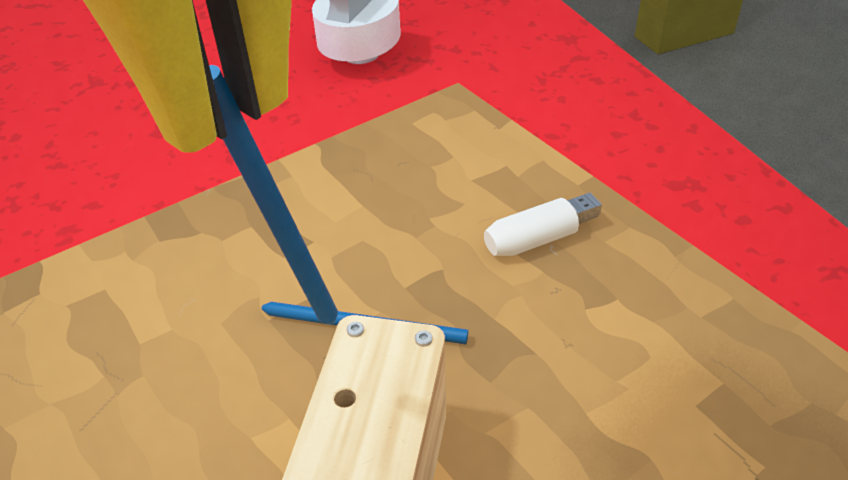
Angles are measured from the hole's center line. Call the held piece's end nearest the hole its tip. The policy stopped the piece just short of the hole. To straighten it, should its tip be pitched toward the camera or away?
Its tip should be pitched toward the camera.
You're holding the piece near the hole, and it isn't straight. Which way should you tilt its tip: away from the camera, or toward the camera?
toward
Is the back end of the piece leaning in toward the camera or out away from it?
toward
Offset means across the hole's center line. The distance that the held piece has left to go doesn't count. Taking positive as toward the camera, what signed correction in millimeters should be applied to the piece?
+2.4 mm
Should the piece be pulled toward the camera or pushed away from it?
pulled
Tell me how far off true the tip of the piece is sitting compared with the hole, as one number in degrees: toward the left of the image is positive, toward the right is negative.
-11°
